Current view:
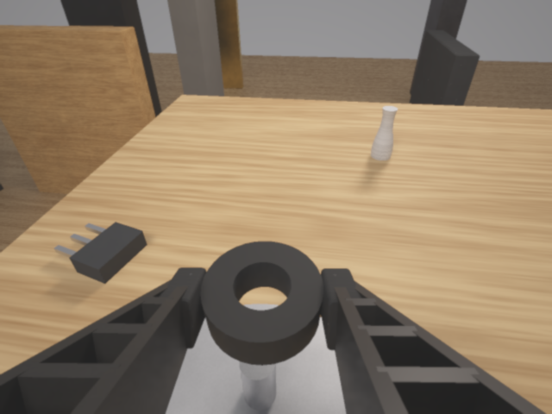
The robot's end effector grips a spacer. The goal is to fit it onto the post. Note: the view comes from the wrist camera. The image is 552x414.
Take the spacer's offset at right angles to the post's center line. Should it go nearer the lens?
No

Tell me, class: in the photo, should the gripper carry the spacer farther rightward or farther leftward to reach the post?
It should carry it farther leftward.

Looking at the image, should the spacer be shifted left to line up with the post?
Yes

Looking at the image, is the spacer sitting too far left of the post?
No

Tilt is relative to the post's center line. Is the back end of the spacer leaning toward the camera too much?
Yes

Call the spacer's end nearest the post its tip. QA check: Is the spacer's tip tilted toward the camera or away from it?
The tip is tilted 3° away from the camera.

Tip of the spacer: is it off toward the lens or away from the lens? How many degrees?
Away from the lens, 3°
